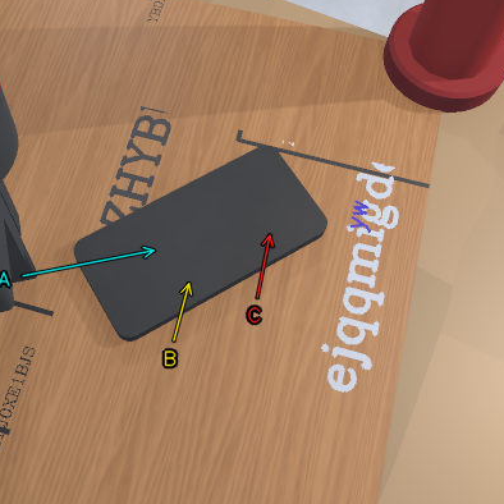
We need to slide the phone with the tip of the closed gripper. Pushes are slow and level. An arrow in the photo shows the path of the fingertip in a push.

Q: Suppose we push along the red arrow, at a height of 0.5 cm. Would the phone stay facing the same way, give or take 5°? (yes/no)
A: no
